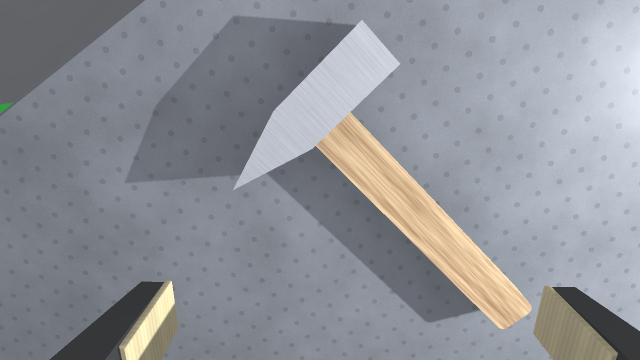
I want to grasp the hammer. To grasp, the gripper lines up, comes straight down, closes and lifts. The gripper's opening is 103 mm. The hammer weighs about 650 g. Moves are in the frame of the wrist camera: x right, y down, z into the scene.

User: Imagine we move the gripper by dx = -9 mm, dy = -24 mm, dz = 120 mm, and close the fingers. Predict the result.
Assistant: A finger hits the hammer on the way in.

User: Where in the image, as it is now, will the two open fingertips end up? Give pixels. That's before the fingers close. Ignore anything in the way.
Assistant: (237, 199) and (406, 201)
